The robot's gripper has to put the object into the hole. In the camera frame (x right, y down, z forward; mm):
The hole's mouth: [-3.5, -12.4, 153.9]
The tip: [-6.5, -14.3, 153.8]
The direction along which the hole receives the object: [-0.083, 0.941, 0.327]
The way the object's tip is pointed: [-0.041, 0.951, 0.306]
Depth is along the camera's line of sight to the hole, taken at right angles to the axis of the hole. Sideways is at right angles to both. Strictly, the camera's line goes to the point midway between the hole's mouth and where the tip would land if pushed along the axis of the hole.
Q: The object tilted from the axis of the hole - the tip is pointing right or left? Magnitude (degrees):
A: right, 2.4 degrees

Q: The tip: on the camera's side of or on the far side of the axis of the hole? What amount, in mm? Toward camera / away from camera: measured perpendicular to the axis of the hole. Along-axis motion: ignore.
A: far side, 0.6 mm

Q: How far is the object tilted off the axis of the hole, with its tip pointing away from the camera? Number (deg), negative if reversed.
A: -1.4

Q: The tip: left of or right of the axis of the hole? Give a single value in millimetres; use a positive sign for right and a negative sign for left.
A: -3.1
